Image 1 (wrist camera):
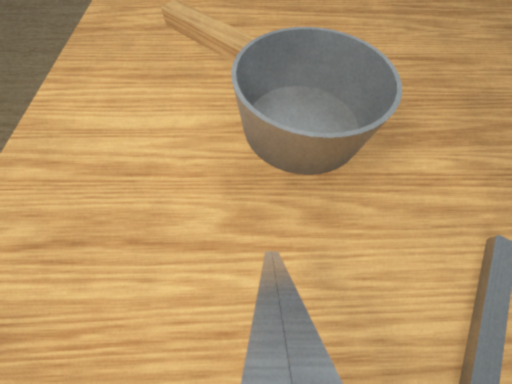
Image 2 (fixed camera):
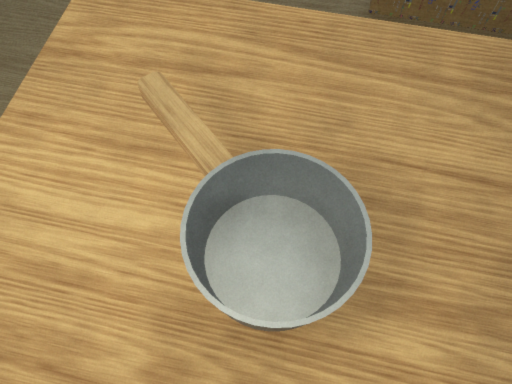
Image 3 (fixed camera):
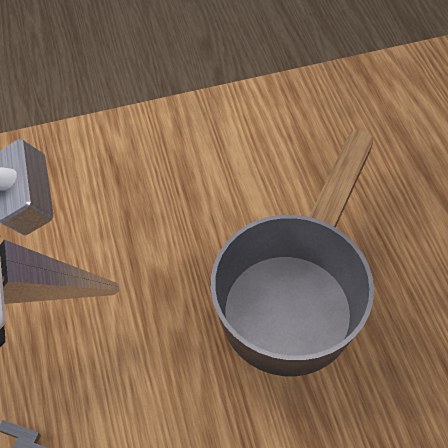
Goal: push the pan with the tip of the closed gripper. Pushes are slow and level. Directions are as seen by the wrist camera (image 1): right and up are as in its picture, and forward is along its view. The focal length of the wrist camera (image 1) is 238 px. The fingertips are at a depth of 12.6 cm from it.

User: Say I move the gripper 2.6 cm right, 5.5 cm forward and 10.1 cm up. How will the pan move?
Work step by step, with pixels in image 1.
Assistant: The push goes from [271, 255] to [300, 103].
In image 1, it goes mostly up.
The center of mass is at [299, 104]. Projected to the push's height, it's at [303, 84].
The push's line passes through the center of mass.
Pushing up, through the center of mass, slides it with almost no turn.
Answer: It slides along with almost no turn.
